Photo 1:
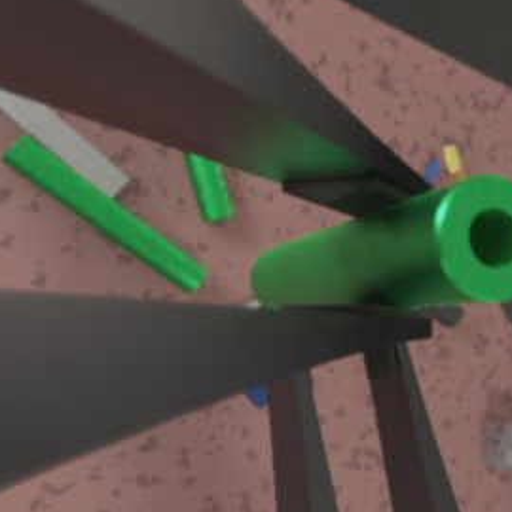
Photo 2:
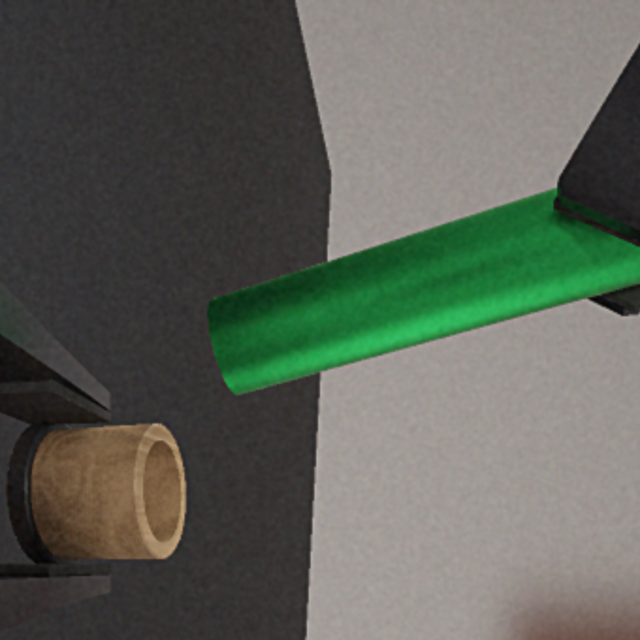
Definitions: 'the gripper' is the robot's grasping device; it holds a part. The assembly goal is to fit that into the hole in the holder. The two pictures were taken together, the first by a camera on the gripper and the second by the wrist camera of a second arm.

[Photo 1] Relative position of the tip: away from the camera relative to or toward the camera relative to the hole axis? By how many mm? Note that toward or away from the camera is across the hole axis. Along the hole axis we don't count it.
27 mm toward
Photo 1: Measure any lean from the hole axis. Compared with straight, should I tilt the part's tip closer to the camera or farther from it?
Closer to the camera.
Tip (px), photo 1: (286, 280)
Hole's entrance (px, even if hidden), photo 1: (356, 287)
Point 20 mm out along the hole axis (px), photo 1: (392, 279)
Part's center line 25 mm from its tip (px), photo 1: (314, 274)
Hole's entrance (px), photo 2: (163, 491)
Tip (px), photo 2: (226, 347)
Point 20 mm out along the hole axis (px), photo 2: (265, 488)
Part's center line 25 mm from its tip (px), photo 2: (355, 308)
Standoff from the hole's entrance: 12 mm
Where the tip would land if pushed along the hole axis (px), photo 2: (168, 352)
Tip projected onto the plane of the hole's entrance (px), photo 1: (267, 285)
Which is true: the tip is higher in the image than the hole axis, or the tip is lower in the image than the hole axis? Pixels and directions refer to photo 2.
Higher
